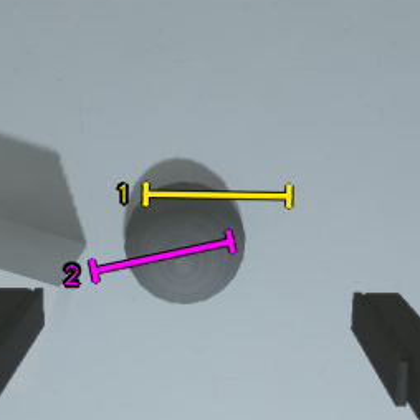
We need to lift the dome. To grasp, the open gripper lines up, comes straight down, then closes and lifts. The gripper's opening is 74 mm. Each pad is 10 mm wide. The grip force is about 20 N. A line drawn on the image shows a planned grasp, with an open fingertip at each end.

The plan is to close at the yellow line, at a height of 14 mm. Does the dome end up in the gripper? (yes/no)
no
